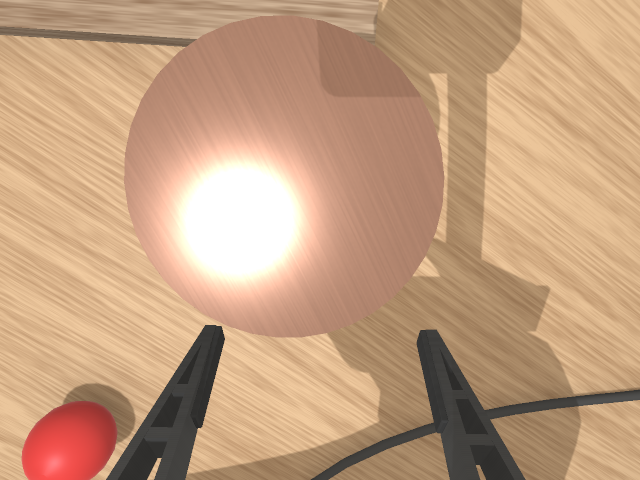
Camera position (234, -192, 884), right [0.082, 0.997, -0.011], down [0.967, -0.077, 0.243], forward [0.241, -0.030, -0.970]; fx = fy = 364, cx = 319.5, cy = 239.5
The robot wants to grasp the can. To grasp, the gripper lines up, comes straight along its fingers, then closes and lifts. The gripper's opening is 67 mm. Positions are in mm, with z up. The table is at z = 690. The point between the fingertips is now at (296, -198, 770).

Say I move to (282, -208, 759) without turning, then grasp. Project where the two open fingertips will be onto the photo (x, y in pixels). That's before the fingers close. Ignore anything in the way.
(201, 284) and (384, 287)

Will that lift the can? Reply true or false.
false

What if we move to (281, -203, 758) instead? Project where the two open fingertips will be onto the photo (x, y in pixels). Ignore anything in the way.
(213, 280) and (395, 284)

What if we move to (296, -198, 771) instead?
(223, 333) and (418, 337)
